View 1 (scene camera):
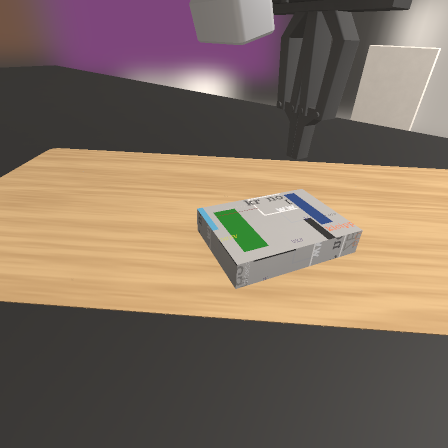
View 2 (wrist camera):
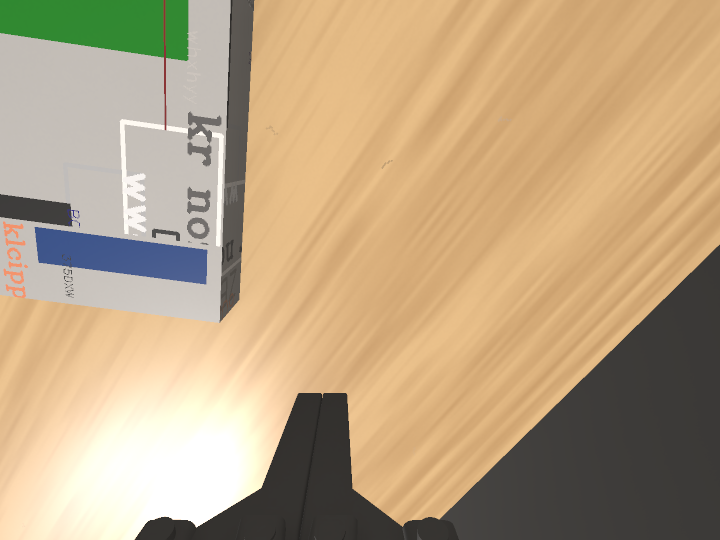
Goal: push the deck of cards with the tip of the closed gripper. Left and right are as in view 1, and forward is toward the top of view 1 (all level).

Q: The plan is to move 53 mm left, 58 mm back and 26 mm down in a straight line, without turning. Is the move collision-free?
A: No
